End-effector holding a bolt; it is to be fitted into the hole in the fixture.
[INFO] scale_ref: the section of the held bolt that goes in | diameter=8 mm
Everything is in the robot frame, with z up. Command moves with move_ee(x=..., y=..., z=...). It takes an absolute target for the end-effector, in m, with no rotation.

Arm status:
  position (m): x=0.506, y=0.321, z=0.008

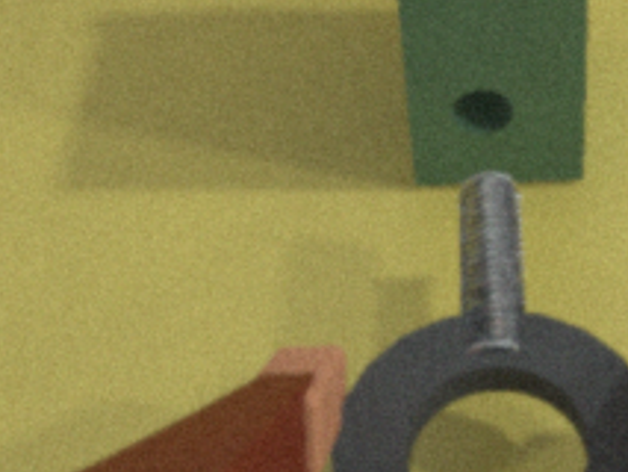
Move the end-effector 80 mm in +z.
move_ee(x=0.506, y=0.321, z=0.088)
